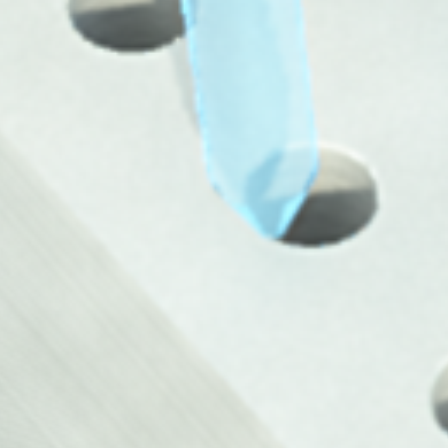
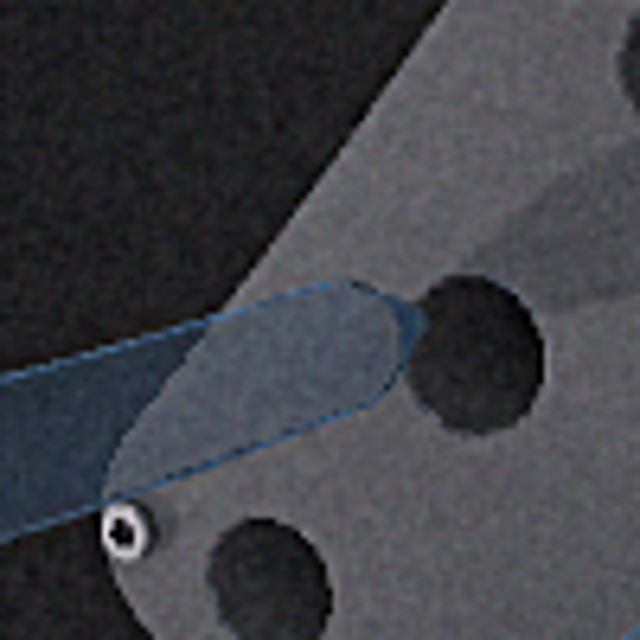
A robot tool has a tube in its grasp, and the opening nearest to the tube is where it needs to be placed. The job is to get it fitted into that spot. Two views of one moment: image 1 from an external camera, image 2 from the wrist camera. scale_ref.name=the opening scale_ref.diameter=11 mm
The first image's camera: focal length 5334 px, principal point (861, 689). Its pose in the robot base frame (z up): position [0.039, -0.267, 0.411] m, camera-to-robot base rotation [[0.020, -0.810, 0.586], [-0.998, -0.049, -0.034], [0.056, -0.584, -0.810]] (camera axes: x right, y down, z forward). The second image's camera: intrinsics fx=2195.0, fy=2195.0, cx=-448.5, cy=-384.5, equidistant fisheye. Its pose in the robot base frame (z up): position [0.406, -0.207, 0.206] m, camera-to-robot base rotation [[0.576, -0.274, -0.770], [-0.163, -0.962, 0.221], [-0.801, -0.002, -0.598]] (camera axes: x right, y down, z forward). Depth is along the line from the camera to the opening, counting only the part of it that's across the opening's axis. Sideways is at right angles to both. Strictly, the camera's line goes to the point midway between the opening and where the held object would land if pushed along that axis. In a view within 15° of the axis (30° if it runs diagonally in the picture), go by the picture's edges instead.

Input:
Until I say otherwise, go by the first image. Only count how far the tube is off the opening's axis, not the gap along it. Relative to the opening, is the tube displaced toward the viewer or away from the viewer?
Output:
Toward the viewer
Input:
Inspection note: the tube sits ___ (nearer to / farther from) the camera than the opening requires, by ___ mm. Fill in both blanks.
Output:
Nearer to, 3.7 mm
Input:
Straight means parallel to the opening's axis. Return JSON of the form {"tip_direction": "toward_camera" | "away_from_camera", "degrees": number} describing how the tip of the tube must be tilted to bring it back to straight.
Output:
{"tip_direction": "toward_camera", "degrees": 1.5}
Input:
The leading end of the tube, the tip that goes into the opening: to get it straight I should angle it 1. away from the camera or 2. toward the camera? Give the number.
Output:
2
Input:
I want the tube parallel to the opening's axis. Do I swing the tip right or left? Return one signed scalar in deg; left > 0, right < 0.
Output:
2.7
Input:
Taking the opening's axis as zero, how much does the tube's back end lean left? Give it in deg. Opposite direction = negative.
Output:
2.7
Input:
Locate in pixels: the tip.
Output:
(270, 228)
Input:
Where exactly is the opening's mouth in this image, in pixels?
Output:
(311, 194)
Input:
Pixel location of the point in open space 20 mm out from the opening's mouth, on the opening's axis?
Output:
(304, 26)
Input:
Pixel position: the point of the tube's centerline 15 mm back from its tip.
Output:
(255, 108)
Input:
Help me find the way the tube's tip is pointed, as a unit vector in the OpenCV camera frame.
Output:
[-0.01, 0.56, 0.83]
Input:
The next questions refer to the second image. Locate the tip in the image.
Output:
(413, 320)
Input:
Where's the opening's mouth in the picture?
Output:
(472, 357)
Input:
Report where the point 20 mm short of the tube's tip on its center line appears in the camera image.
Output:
(233, 384)
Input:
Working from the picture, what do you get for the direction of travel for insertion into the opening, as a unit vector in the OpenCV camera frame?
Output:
[0.80, 0.00, 0.60]
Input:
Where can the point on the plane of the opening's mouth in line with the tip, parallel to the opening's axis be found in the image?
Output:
(414, 319)
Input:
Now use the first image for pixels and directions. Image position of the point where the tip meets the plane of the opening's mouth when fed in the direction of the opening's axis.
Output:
(270, 230)
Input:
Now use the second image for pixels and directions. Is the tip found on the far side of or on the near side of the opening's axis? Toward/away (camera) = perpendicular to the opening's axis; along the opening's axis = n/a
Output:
far side
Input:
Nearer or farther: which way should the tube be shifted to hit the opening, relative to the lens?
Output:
Nearer
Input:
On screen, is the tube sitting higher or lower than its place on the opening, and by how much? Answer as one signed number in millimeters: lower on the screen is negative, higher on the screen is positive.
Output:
+4.1 mm
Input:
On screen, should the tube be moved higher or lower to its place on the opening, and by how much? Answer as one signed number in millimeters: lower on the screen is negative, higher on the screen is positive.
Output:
-4.1 mm
